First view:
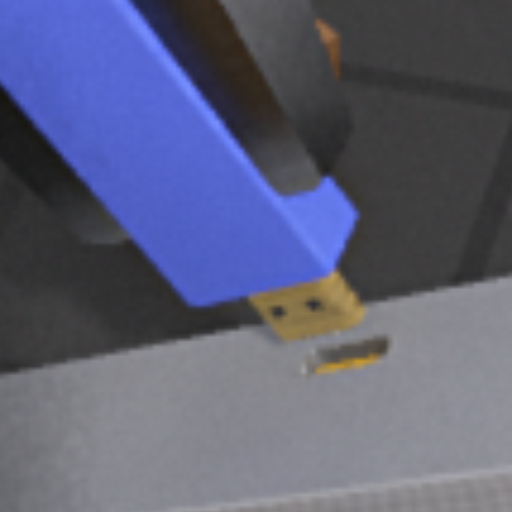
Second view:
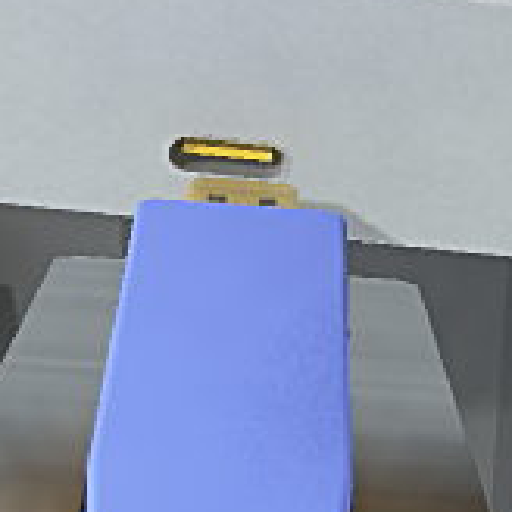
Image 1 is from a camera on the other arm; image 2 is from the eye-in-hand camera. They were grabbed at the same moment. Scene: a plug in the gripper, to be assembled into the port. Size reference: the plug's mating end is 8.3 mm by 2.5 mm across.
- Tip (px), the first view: (324, 325)
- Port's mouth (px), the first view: (345, 356)
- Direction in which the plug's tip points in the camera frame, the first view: [0.57, 0.54, 0.62]
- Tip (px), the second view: (243, 193)
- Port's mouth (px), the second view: (226, 158)
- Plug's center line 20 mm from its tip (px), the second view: (231, 345)
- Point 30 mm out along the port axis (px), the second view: (201, 434)
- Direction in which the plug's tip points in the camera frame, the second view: [0.00, -0.41, 0.91]
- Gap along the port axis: 2.1 mm
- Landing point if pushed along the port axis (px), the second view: (244, 176)
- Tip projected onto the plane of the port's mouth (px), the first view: (338, 345)
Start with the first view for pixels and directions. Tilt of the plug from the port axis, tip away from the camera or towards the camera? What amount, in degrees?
4° away
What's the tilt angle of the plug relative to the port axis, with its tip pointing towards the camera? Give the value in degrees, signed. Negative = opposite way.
-4
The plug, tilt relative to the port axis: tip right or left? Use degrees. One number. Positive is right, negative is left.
4
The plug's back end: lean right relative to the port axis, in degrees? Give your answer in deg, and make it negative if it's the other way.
-4
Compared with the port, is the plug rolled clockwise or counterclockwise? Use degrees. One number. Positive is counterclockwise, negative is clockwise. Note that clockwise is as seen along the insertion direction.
2
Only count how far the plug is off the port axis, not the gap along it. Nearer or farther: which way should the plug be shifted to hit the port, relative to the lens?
Nearer
